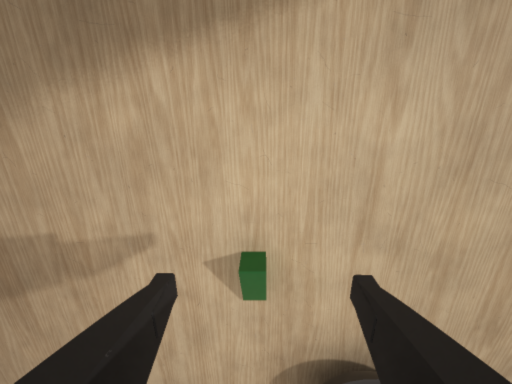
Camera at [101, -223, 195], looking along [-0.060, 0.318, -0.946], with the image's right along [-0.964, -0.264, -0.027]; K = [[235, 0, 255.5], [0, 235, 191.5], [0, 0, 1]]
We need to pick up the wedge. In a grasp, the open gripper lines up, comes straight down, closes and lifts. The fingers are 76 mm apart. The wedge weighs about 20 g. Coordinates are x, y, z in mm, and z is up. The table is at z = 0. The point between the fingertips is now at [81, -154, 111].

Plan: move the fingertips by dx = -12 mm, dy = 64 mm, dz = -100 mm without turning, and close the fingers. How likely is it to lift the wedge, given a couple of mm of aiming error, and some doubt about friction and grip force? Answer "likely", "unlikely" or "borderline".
likely

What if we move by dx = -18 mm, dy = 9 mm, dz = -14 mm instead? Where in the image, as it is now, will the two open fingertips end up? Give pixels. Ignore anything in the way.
[218, 287] and [367, 288]

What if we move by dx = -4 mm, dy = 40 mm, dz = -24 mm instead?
[187, 310] and [316, 312]

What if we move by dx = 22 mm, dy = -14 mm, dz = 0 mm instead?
[130, 246] and [314, 247]
